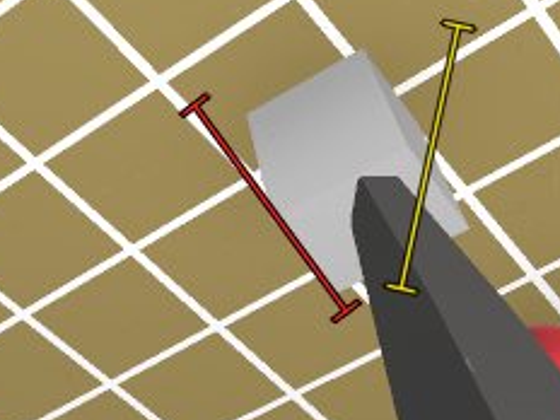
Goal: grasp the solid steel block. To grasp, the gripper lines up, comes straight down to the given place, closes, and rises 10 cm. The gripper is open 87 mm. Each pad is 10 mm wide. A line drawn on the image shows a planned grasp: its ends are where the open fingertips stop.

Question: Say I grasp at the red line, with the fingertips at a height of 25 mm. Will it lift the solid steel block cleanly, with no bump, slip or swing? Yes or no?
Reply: Yes
